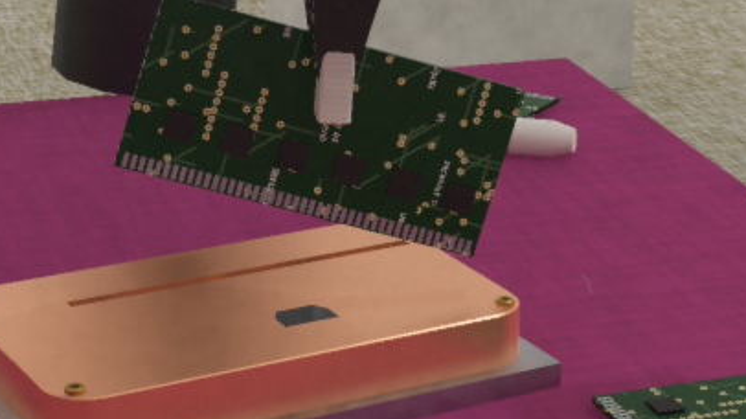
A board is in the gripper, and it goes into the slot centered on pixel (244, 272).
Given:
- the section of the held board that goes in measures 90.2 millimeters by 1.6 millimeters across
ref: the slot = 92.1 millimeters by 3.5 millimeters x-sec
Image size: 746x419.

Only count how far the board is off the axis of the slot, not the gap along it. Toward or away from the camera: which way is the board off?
Toward the camera
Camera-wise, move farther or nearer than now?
Farther
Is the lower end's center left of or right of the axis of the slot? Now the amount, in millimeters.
right, 12.8 mm
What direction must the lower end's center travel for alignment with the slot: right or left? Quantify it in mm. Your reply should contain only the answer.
left, 12.8 mm
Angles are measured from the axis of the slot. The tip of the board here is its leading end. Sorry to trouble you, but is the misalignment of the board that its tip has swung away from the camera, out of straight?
No
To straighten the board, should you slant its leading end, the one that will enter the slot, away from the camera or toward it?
away
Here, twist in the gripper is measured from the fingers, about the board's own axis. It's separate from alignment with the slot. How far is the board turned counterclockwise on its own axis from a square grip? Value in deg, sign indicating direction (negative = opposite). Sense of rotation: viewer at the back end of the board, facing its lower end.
-1
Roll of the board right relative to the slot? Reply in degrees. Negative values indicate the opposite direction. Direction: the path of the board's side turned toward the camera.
-21
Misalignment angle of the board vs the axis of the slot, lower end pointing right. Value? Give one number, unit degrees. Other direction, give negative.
-17
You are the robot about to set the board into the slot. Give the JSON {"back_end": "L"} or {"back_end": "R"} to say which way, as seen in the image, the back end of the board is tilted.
{"back_end": "R"}
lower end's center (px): [296, 211]
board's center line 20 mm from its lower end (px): [319, 133]
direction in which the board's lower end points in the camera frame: [-0.30, 0.95, 0.13]
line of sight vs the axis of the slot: 70 degrees
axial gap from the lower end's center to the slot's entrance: 21.2 mm
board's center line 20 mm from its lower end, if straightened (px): [295, 132]
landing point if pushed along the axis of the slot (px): [296, 294]
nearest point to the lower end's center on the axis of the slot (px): [243, 190]
